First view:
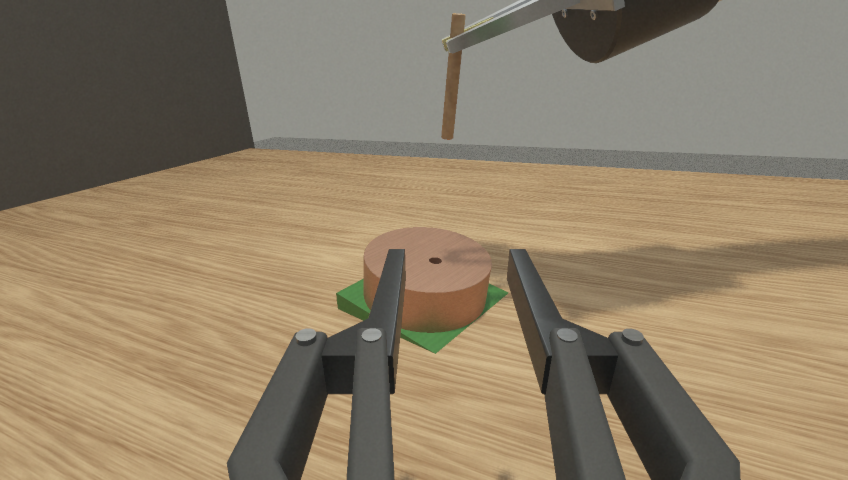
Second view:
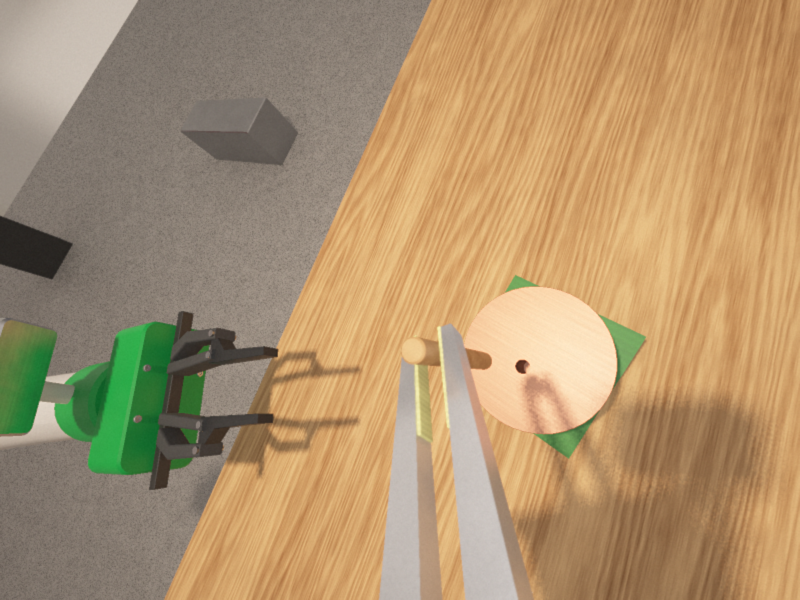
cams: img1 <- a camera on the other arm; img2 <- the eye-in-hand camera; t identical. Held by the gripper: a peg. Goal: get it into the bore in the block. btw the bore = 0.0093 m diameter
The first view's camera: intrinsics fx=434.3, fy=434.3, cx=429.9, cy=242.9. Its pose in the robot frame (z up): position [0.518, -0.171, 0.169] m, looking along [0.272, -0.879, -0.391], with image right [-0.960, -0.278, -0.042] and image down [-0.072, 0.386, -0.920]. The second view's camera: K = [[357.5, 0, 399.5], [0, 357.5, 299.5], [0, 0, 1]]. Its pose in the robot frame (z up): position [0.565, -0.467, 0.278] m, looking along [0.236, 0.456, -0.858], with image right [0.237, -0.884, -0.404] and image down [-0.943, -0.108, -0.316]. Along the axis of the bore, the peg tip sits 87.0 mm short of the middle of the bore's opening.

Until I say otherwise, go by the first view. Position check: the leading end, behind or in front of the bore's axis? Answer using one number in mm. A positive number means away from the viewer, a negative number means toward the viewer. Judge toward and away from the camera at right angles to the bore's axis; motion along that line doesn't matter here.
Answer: 0.0
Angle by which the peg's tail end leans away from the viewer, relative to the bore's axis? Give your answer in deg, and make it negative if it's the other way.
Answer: 0
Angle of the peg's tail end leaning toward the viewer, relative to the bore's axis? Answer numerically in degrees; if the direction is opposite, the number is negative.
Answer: 0
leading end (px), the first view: (447, 138)
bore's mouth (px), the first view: (435, 260)
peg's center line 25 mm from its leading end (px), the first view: (451, 95)
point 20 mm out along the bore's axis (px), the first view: (437, 235)
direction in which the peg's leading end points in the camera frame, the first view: [-0.08, 0.88, 0.47]
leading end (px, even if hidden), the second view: (483, 361)
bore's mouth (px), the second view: (522, 366)
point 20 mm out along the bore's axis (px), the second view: (516, 365)
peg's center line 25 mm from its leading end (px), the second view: (464, 358)
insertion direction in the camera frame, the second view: [0.48, 0.19, 0.86]
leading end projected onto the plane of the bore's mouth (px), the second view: (522, 366)
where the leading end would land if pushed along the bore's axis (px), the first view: (435, 260)
